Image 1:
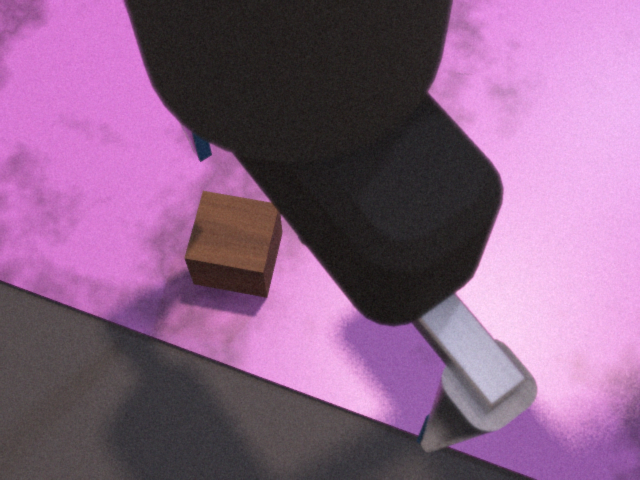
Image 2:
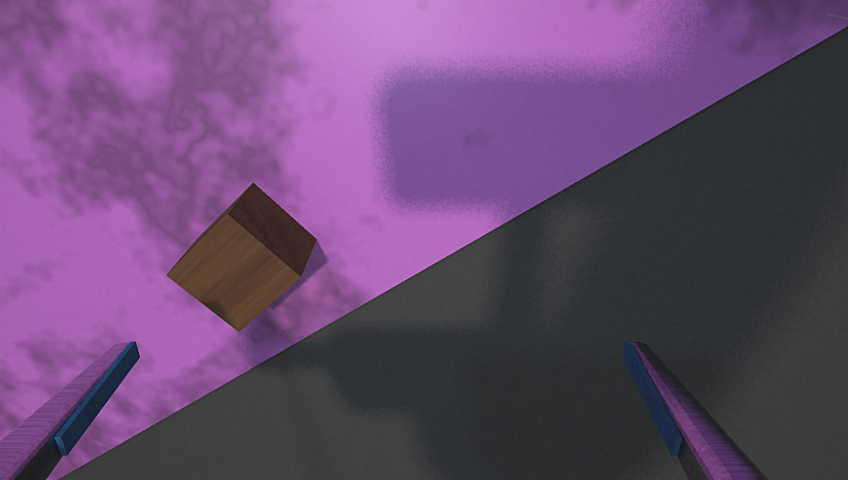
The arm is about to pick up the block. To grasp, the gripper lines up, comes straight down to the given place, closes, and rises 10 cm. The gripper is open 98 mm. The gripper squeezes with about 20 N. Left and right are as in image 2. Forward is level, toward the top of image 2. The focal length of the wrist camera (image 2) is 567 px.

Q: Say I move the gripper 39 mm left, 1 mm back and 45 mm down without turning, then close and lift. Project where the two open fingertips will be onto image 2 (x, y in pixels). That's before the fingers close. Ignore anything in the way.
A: (72, 252) and (428, 251)

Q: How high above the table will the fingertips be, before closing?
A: 9 mm

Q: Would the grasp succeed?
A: Yes.
